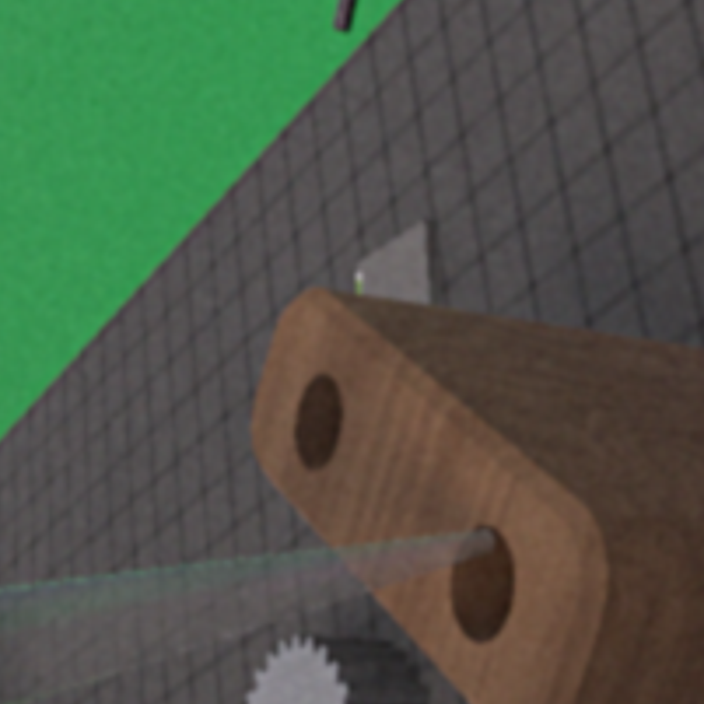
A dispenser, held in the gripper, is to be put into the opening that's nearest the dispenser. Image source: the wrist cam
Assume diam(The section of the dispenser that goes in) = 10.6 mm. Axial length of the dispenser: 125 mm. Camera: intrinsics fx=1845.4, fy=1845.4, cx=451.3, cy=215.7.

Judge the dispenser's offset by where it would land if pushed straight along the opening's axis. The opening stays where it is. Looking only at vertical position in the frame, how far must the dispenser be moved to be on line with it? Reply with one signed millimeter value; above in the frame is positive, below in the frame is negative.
-4.1 mm
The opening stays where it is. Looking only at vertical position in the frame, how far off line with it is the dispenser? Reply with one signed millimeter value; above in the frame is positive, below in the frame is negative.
+4.1 mm
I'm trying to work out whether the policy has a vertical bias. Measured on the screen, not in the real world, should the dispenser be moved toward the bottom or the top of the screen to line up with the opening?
Bottom
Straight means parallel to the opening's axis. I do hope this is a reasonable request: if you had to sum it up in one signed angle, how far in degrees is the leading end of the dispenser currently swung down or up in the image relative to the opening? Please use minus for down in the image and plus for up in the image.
+14°
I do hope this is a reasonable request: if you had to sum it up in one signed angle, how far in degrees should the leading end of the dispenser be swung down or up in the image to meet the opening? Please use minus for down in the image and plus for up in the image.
-14°
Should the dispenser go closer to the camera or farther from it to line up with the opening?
Farther
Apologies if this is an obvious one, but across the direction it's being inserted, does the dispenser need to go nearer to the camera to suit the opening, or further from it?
further
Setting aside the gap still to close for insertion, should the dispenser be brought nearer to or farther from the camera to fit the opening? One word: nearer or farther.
farther
